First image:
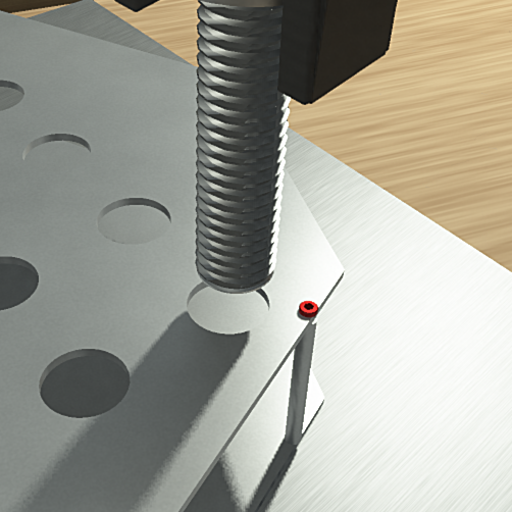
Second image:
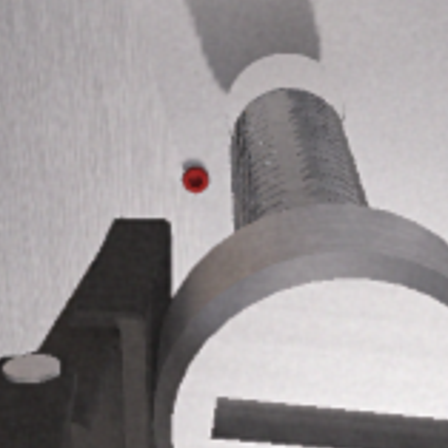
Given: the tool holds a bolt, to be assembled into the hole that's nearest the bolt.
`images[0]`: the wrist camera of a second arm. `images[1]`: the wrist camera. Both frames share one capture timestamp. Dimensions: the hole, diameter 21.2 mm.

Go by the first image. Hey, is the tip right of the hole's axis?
Yes

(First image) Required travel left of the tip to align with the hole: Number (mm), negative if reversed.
1

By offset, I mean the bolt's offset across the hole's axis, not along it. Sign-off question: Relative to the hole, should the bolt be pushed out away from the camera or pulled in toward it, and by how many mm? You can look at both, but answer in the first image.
In toward the camera, 1 mm

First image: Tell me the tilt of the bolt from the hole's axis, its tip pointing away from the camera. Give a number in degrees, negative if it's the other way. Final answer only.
-1

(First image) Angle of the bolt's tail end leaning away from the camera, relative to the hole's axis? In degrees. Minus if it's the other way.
1
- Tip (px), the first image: (235, 269)
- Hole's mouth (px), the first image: (228, 303)
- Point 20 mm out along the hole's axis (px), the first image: (229, 243)
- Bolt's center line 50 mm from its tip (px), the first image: (243, 86)
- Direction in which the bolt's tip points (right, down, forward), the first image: [0.00, 0.73, 0.68]
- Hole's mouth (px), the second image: (285, 112)
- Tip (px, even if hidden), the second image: (287, 141)
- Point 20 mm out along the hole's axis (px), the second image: (292, 147)
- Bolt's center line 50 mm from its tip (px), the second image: (310, 264)
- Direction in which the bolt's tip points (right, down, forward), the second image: [-0.07, -0.42, 0.91]
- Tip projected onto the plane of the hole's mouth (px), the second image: (284, 122)
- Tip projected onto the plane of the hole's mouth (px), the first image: (234, 300)

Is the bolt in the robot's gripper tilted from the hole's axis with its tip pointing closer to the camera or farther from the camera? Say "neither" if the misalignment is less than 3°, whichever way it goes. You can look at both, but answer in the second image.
neither
